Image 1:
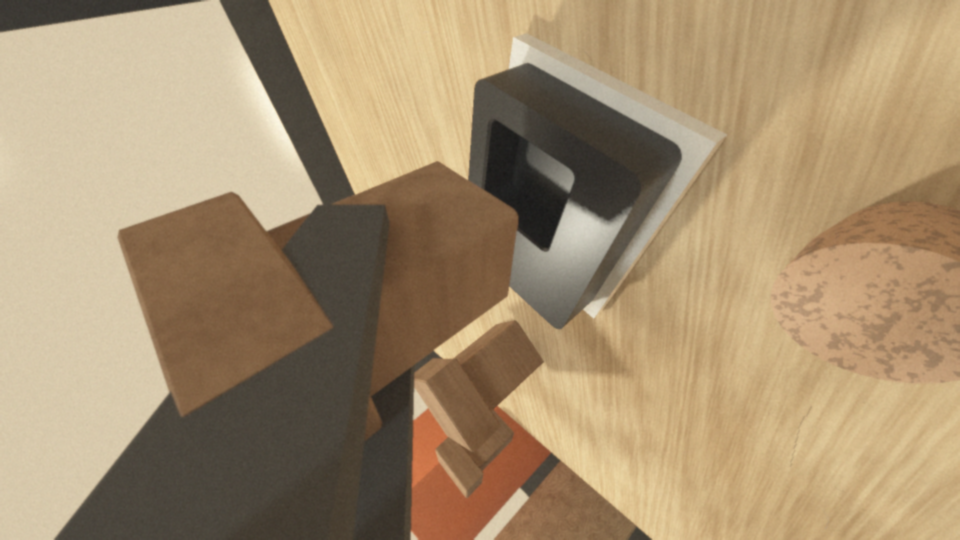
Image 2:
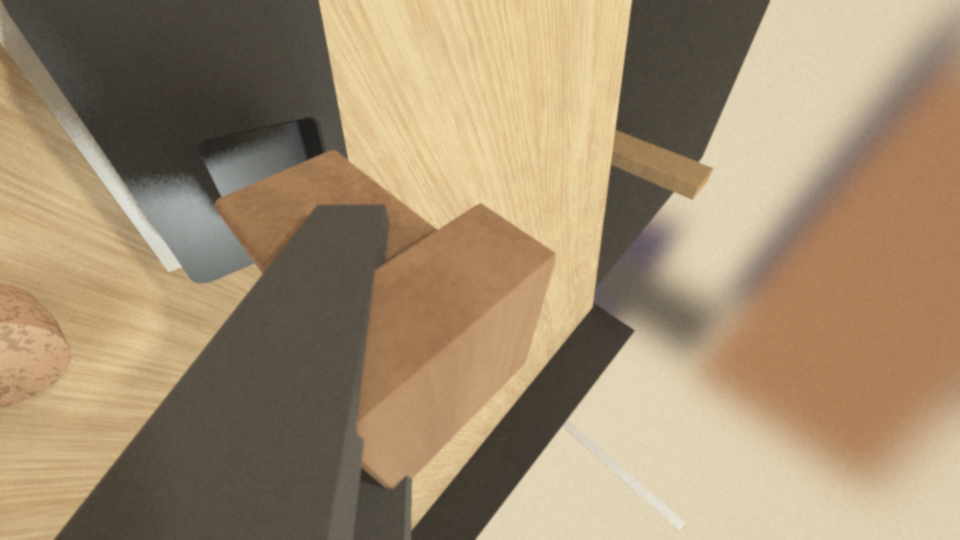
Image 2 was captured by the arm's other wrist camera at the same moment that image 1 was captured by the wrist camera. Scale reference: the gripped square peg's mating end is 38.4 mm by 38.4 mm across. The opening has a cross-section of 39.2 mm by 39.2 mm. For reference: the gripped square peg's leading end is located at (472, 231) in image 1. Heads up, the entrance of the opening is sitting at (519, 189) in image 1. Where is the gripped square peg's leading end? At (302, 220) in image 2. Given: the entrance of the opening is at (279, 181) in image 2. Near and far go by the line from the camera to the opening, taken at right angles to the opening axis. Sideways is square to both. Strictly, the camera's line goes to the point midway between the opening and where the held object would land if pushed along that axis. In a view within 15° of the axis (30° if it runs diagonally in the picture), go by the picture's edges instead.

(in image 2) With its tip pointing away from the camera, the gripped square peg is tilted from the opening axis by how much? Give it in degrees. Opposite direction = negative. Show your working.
If it were straight, the gripped square peg would be seen about 38° from end-on
It's seen about 40° from end-on
Its tail end leans 40 - 38 = 2° further from the camera, so its tip points nearer to the camera
Answer: -2
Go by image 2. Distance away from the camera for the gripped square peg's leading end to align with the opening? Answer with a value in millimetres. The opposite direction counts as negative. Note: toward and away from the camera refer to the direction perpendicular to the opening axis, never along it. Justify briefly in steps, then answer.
Image 2: tip at (302, 220), opening at (279, 181)
Image 1: tip at (472, 231), opening at (519, 189)
Let g be the gap along the axis, d the offset away from image 2's camera, and s the offset downward in image 2
s ≈ 4.5 mm
In image 2 it looks 13.2 mm out along the axis: 0.53 g + 0.85 d - 0.02 s = 13.2
In image 1 it looks 20.9 mm out along the axis: 0.78 g - 0.31 d - 0.54 s = 20.9
Solving: g = 29.0 mm, d = -2.4 mm
Answer: 2.4
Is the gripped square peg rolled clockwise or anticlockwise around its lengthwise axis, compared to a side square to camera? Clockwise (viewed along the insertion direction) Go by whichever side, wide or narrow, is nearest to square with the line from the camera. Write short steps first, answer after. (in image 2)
Across its tip, its midline runs from (244, 250) to (352, 195)
Square to the camera, that would run from (254, 259) to (347, 185)
So it's rolled about 15° clockwise
Answer: Clockwise
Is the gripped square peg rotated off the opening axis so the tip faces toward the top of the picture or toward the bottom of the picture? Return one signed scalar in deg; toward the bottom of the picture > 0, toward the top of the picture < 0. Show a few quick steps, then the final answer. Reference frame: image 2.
Tip at (302, 220)
50 mm back along its center line: (392, 311)
If it were straight, that would be at (391, 306)
The difference has a component of 3.0 px toward the bottom of the picture
At about 3.77 px/mm, that's 3.0 / 3.77 = 0.8 mm
Its tail end leans asin(0.8 / 50) = 1° that way, so its tip points toward the top of the picture
Answer: -1
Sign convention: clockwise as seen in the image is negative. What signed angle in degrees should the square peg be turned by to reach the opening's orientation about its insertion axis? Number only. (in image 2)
-7
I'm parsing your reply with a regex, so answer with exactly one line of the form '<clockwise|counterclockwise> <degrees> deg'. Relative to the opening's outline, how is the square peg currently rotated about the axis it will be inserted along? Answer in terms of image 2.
counterclockwise 7 deg
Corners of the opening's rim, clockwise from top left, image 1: (490, 118), (574, 174), (546, 252), (481, 199)
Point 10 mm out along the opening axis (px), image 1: (501, 200)
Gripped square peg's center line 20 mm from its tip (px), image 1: (424, 258)
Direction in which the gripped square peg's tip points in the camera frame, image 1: [0.74, -0.47, 0.48]
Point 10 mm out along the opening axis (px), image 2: (291, 192)
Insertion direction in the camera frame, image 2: [-0.71, -0.53, 0.46]
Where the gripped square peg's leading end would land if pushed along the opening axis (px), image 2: (265, 185)
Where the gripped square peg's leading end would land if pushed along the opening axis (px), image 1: (529, 196)
